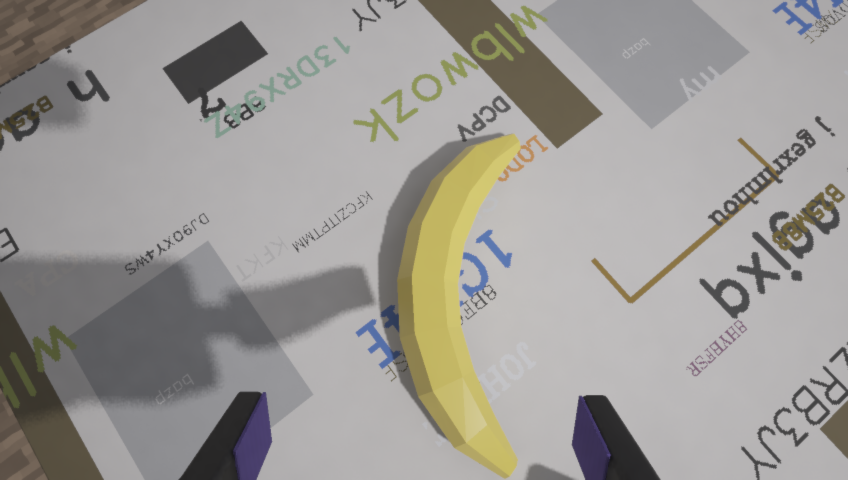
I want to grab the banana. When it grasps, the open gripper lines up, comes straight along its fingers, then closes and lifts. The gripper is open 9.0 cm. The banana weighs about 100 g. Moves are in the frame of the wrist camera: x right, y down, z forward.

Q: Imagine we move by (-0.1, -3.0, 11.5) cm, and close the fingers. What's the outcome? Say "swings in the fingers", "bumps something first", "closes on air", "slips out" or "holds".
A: holds

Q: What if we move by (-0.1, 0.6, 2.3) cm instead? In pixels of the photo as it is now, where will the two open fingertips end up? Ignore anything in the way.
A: (289, 410) and (551, 412)

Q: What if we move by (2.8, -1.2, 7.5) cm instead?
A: (385, 327) and (583, 329)
